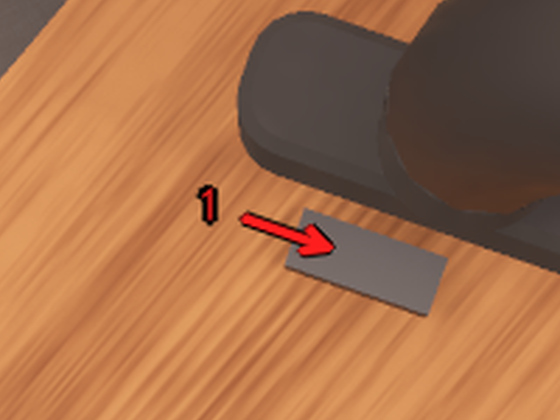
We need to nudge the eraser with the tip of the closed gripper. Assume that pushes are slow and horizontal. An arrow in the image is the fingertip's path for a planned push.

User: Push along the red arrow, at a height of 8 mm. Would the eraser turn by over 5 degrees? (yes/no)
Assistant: no
